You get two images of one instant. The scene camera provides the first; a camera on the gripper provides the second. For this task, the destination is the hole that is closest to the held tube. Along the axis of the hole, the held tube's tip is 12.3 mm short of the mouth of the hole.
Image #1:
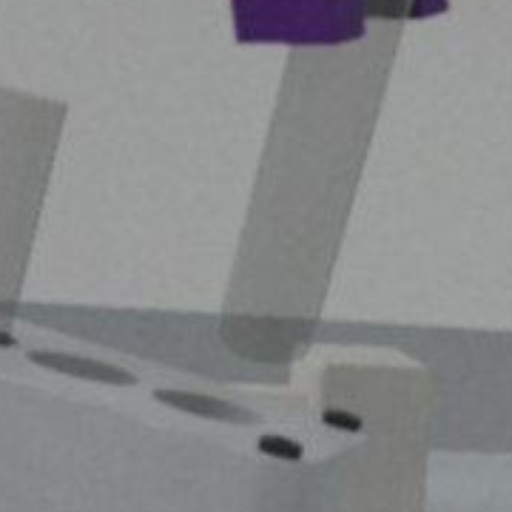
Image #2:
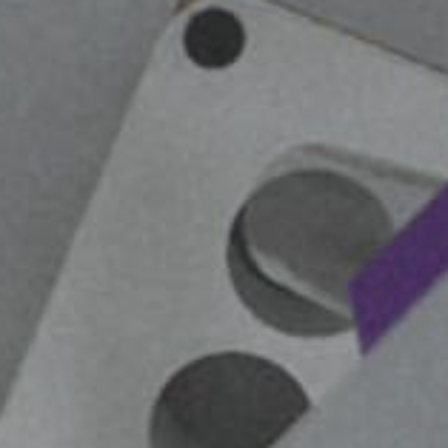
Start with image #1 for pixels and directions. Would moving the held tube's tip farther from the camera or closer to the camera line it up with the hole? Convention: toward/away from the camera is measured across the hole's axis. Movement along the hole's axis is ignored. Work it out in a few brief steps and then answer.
Tip at x=262, y=341, hole at x=208, y=407
Gap along the axis ≈ 12.3 mm
Pushed straight in, it lands at x=242, y=414
Its miss has a component of 1.4 px farther from the camera
Scale that way ≈ 1.17 px/mm
Offset = 1.4 / 1.17 = 1.2 mm
So: Closer
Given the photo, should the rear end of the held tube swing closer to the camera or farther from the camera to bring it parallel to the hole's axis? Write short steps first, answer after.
If it were straight, the held tube would be seen about 81° from end-on
It's seen about 61° from end-on
Its rear end leans 81 - 61 = 20° closer to the camera, so its tip points farther from the camera
So: Farther
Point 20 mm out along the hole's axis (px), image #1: x=240, y=287
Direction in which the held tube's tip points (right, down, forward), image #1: [-0.30, 0.84, 0.45]
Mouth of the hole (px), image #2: x=312, y=254
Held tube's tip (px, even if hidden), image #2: x=311, y=215
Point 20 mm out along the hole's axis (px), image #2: x=318, y=280
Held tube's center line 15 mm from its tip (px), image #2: x=371, y=238
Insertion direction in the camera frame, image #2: [0.14, -0.09, 0.99]
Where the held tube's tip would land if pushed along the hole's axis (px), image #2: x=307, y=202
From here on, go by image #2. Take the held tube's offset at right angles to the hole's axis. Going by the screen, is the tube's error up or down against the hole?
The error is up on the screen.
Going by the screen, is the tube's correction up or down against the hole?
The correction is down on the screen.
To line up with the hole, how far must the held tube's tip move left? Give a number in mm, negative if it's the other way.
-0.5
